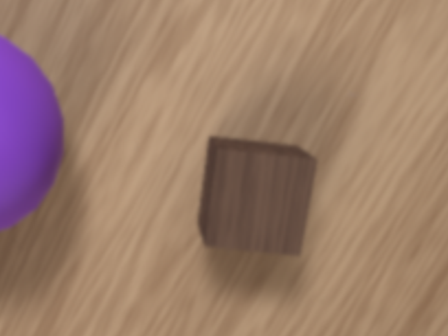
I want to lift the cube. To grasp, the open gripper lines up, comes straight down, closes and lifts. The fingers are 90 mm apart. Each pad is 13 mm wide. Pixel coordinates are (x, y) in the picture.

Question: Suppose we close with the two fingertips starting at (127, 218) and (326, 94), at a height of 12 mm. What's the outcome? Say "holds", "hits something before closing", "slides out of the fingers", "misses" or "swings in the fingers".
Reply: slides out of the fingers
